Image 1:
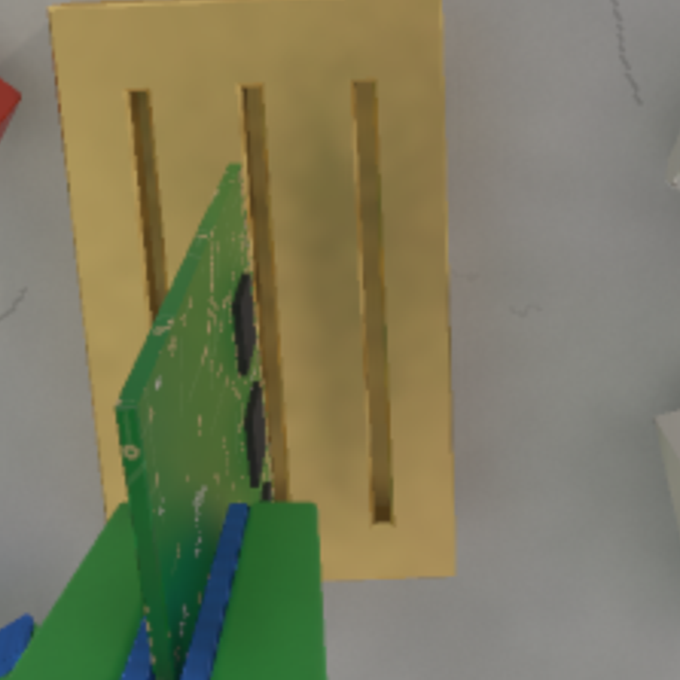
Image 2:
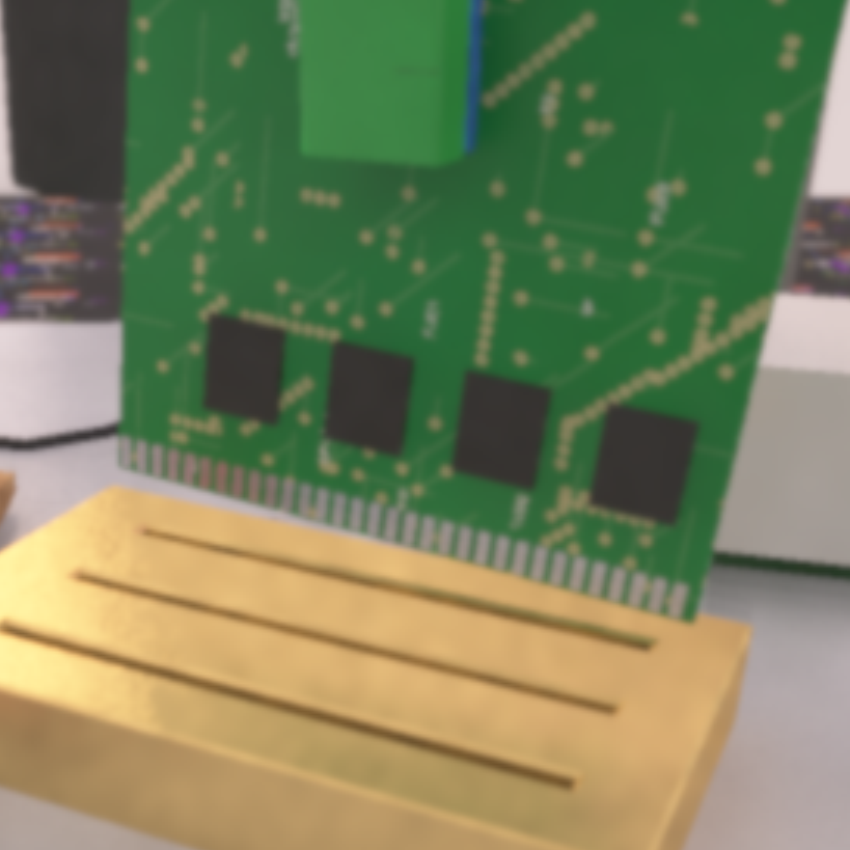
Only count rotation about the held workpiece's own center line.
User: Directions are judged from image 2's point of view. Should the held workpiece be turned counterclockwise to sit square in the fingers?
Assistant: no
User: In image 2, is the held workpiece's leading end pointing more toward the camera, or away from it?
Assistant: away
